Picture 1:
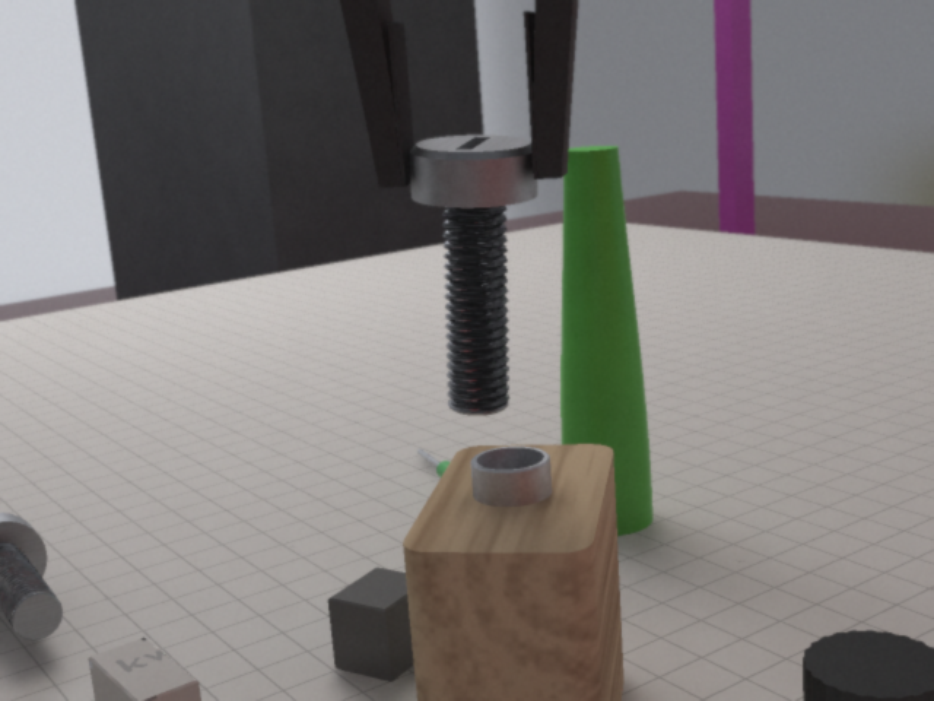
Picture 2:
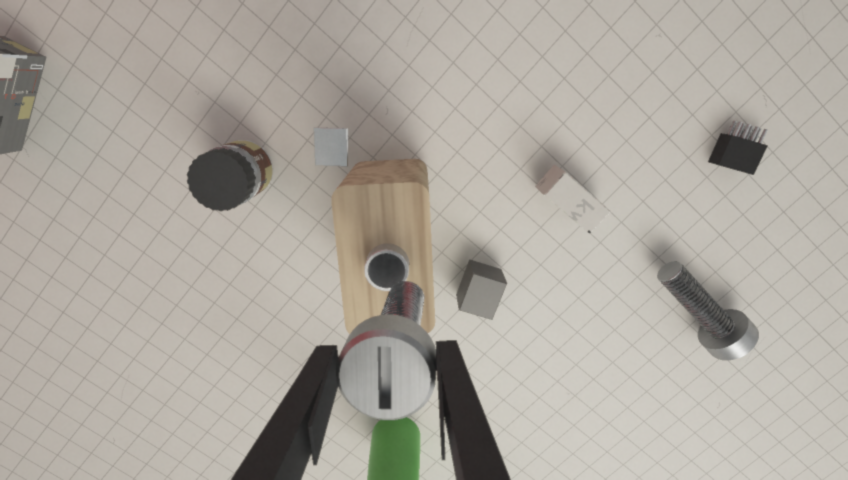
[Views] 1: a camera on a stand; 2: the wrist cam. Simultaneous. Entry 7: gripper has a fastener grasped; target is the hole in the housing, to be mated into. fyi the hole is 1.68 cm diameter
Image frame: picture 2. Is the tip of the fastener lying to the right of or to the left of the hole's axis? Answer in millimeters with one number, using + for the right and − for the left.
10
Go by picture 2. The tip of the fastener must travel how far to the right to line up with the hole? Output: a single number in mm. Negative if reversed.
-10
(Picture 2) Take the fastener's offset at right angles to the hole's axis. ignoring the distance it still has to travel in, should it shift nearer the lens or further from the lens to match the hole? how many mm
nearer the lens, 6 mm
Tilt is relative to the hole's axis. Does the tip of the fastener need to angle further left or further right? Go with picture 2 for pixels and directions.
Further left
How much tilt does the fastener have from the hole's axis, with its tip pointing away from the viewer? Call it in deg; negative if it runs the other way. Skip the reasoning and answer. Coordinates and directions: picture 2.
3.0
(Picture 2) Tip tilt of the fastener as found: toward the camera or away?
As found, the tip is tilted 3.0° away from the camera.
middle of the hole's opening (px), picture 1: (510,458)
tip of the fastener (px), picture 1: (478,405)
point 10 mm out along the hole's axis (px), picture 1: (507,419)
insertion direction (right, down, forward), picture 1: [0.07, 0.97, 0.23]
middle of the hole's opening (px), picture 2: (386,270)
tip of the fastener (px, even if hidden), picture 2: (406,297)
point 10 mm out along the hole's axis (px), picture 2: (384,279)
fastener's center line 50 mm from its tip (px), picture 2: (391,352)
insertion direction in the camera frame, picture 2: [-0.01, -0.31, 0.95]
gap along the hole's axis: 11 mm
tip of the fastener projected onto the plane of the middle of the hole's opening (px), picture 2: (406,286)
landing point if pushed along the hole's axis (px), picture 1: (481,448)
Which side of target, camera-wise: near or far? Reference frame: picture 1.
Far.
